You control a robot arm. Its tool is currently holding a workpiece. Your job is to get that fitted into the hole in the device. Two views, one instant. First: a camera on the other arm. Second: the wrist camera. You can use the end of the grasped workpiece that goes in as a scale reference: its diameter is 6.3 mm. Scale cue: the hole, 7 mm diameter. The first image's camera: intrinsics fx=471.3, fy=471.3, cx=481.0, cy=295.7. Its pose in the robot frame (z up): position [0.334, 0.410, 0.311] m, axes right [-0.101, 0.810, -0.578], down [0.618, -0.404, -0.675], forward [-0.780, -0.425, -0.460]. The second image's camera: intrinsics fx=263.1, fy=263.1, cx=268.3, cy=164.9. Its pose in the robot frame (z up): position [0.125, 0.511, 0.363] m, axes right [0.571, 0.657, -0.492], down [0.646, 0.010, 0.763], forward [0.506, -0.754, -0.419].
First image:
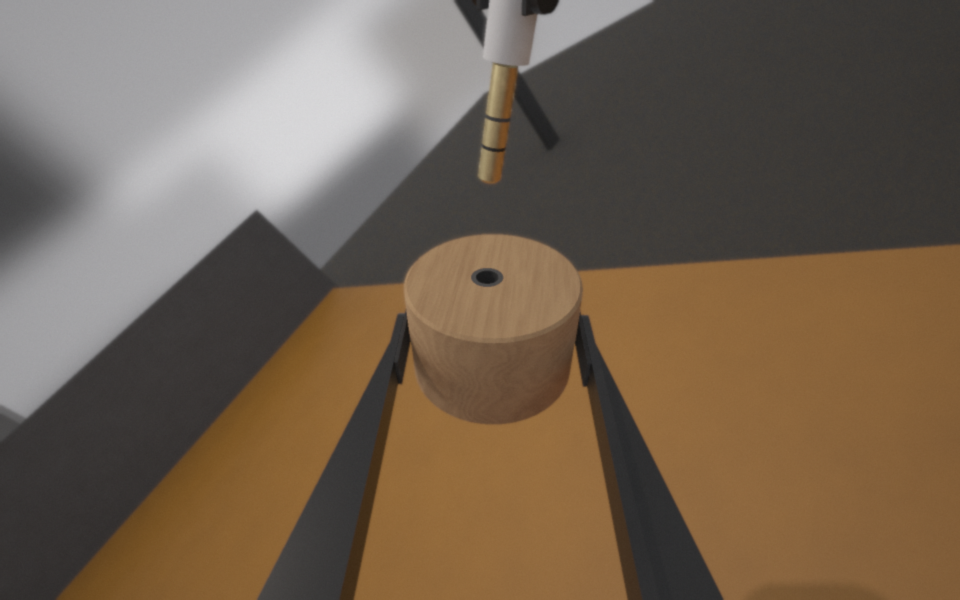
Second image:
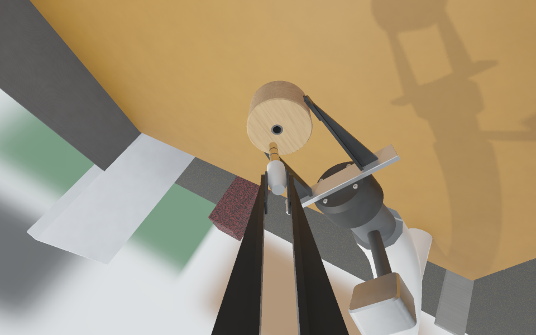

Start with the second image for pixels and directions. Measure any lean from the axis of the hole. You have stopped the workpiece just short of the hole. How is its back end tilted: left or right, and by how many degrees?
Right, 4°
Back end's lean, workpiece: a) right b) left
a
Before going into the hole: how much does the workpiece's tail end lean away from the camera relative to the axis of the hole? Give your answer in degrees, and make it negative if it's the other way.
-7
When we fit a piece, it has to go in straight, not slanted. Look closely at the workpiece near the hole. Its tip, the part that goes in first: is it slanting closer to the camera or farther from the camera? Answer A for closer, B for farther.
B
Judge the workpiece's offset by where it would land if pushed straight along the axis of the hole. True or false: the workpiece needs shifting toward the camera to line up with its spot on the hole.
False
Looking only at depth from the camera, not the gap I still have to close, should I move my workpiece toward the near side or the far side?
Toward the far side.
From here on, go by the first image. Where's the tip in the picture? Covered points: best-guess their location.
(489,180)
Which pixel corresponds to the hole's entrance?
(487,277)
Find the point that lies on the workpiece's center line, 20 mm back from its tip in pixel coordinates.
(499,104)
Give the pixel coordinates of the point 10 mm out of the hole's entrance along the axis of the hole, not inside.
(487,249)
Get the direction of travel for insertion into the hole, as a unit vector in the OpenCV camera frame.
[0.01, 0.78, 0.62]
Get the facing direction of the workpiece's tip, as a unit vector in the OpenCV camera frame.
[-0.13, 0.81, 0.58]
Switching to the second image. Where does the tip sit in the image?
(272,145)
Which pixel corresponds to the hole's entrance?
(277,129)
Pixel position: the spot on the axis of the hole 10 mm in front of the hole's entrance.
(277,136)
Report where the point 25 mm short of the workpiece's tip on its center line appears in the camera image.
(275,163)
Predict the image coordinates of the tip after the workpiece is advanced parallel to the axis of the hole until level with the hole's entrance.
(273,124)
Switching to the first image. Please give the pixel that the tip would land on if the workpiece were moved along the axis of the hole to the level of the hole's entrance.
(488,266)
